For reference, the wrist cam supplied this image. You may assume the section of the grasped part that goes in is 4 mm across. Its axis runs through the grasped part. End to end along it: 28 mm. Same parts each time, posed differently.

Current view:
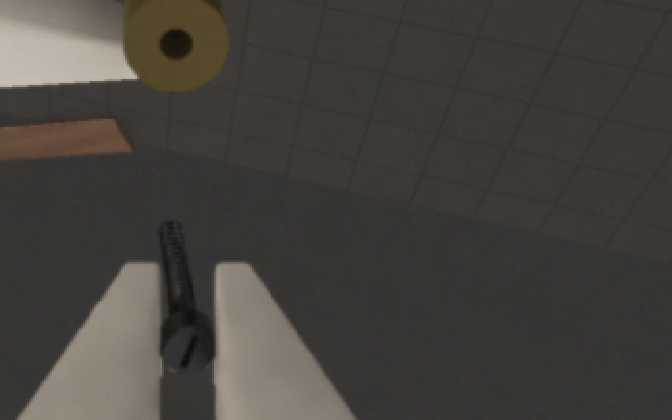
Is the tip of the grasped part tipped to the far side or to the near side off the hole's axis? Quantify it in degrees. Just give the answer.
Far side, 1°

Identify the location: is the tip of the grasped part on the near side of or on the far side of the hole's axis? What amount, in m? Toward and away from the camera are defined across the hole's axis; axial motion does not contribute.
Far side, 0.031 m

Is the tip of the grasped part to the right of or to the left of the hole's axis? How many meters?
Left, 0.003 m
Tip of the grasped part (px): [170, 229]
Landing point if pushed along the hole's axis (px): [170, 228]
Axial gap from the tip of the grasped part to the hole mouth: 0.000 m

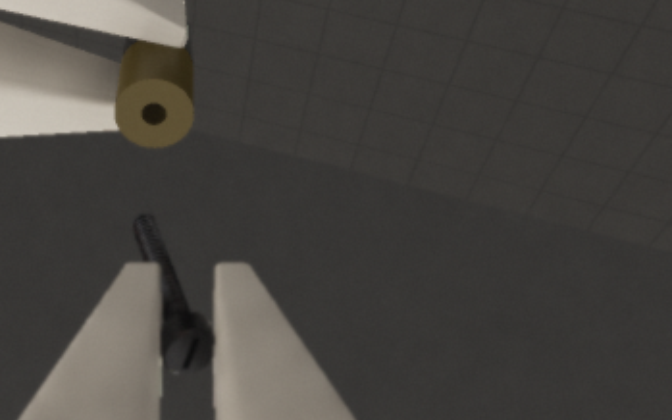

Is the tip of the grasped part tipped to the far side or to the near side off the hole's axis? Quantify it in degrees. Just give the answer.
Far side, 2°

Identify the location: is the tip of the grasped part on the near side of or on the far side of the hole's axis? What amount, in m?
Near side, 0.002 m

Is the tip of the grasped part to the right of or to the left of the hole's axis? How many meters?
Left, 0.001 m
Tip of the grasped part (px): [143, 223]
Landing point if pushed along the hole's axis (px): [151, 107]
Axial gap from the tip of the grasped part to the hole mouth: 0.035 m

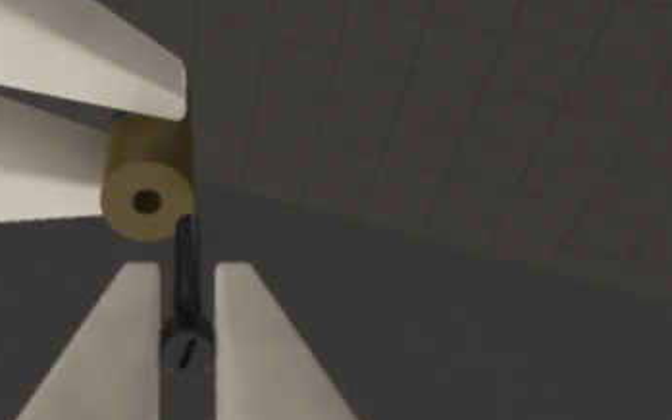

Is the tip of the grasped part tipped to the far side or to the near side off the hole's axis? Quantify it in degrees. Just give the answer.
0°

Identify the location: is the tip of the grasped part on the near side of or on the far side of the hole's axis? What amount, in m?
0.000 m

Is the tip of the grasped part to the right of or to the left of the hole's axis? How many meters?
Right, 0.007 m
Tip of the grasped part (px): [187, 223]
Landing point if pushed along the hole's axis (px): [187, 204]
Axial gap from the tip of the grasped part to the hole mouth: 0.005 m

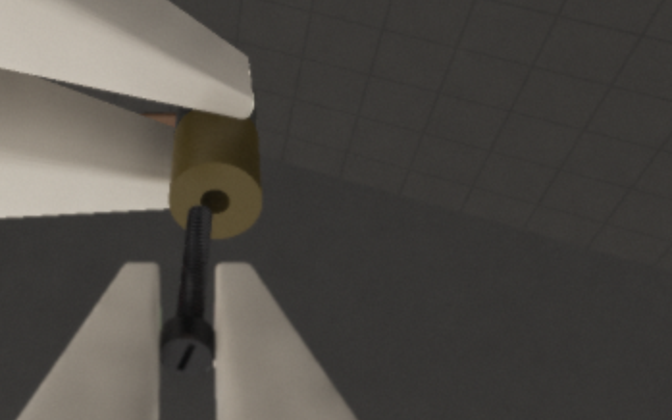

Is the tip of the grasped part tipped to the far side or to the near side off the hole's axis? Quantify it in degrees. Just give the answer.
Near side, 3°

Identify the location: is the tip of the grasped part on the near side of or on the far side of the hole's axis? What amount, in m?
Near side, 0.002 m

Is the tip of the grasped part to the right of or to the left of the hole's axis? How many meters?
Left, 0.002 m
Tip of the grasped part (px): [200, 213]
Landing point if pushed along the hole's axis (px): [201, 188]
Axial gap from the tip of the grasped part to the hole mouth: 0.006 m

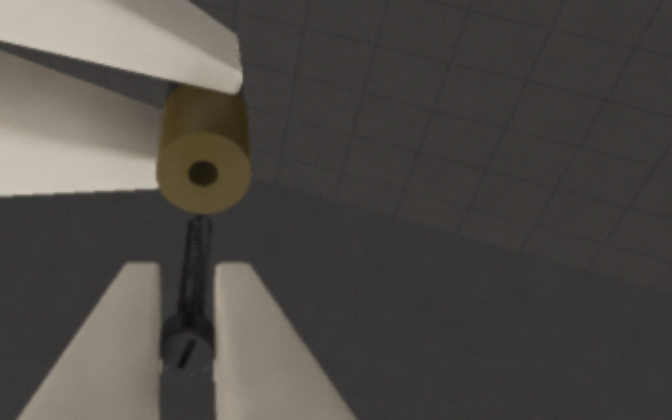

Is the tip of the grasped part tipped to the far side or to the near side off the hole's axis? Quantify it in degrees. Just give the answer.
0°

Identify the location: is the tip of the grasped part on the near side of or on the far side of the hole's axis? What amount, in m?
Far side, 0.005 m

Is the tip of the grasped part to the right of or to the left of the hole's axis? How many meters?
0.000 m
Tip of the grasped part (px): [200, 223]
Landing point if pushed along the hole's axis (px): [200, 201]
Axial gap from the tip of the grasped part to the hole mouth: 0.006 m

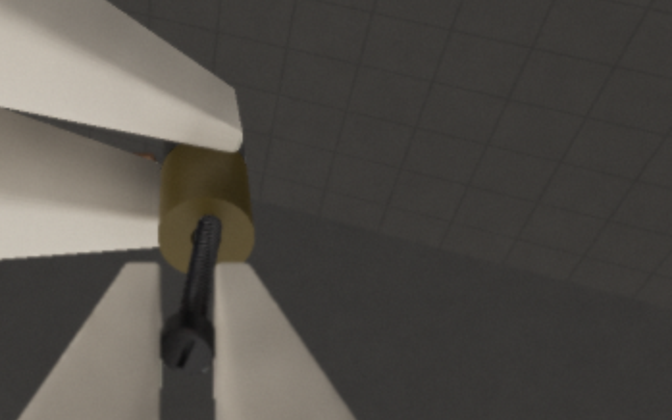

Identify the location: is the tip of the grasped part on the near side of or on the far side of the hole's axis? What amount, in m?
Near side, 0.003 m

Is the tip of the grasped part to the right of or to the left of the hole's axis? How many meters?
Right, 0.001 m
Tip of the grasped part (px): [210, 224]
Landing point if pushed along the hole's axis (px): [210, 222]
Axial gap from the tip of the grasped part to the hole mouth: 0.000 m
